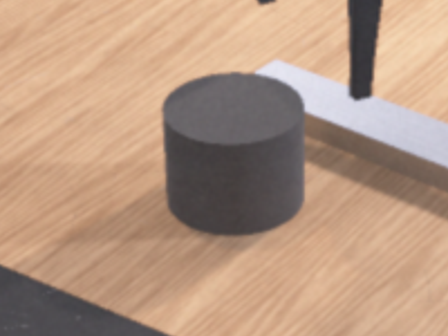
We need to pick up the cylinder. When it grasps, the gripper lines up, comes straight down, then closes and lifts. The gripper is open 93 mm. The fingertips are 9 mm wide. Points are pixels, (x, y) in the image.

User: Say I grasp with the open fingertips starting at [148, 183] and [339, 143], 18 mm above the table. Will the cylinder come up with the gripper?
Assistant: Yes
